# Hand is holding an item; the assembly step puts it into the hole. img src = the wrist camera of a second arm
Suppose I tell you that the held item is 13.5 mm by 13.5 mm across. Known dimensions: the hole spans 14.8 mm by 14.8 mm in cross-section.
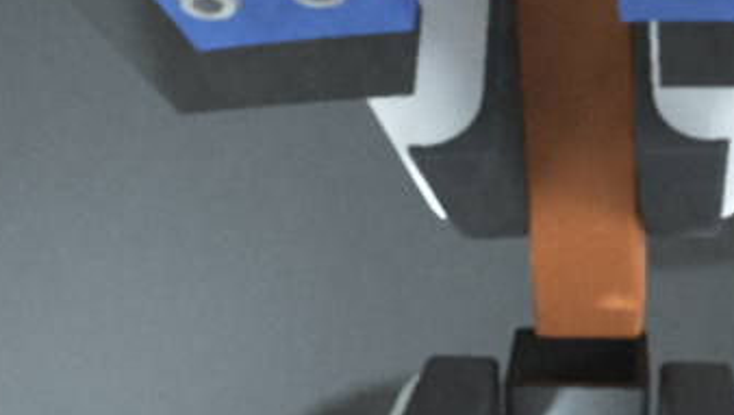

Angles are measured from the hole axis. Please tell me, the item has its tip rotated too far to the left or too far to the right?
Too far to the right.
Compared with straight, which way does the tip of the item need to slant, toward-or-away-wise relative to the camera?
Toward the camera
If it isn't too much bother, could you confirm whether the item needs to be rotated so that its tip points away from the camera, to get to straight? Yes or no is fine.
No
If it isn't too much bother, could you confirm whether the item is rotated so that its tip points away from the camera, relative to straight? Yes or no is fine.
Yes
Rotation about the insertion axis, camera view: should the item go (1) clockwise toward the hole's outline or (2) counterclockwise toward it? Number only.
2
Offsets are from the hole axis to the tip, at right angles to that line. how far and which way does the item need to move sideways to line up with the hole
1.5 mm left
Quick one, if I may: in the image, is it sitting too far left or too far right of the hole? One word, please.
right
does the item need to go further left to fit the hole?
yes
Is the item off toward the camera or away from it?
away
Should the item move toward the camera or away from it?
toward
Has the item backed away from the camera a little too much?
Yes
